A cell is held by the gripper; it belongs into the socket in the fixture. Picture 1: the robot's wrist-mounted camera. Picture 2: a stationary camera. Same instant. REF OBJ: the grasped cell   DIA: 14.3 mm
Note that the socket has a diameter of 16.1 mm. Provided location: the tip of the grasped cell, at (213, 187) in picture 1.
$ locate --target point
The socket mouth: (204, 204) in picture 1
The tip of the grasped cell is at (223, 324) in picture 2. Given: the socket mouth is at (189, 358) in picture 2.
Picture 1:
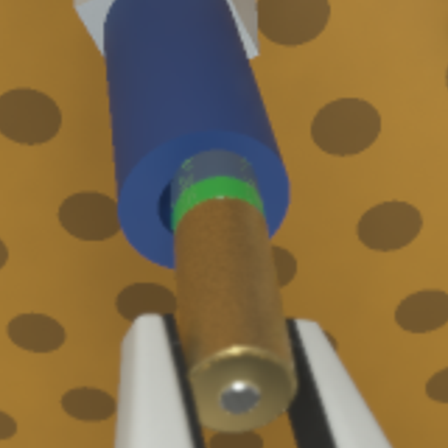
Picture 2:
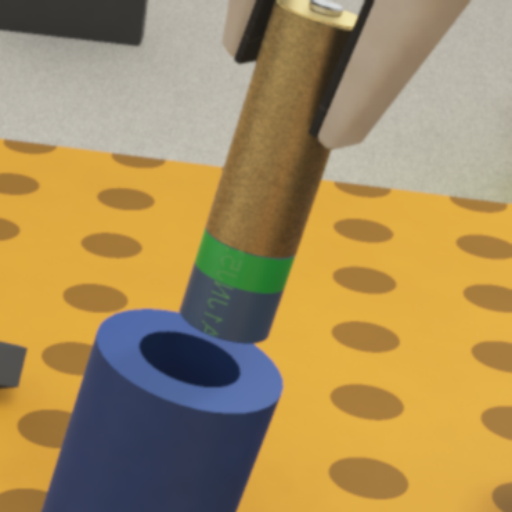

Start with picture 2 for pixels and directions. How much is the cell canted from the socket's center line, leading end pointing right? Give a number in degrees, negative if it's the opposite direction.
+1

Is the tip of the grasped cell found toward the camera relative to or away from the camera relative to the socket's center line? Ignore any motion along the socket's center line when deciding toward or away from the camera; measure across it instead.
away

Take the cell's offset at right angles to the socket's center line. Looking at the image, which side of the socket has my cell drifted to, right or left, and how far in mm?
Right, 3 mm

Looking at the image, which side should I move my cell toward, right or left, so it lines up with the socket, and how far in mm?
Left, 3 mm

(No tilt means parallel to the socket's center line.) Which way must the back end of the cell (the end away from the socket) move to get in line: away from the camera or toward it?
Toward it

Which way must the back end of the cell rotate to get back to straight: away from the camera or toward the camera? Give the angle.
Toward the camera, 5°
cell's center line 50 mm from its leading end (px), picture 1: (239, 394)
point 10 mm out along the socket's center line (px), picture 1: (211, 240)
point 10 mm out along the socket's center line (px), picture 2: (209, 302)
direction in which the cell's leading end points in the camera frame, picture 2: [-0.22, 0.89, 0.41]
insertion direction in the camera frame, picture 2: [-0.21, 0.85, 0.49]
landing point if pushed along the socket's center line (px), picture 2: (214, 348)
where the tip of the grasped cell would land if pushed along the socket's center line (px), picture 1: (210, 171)

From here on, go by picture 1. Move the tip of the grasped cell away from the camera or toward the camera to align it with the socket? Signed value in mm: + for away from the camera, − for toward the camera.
+6
